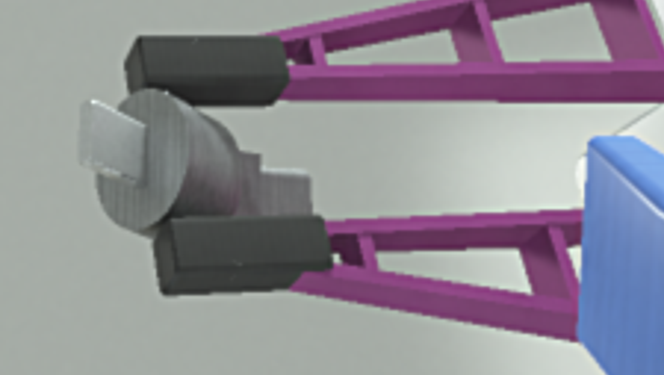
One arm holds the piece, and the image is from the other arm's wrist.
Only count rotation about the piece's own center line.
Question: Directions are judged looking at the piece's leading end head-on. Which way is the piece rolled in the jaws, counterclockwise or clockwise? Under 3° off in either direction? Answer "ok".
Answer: clockwise
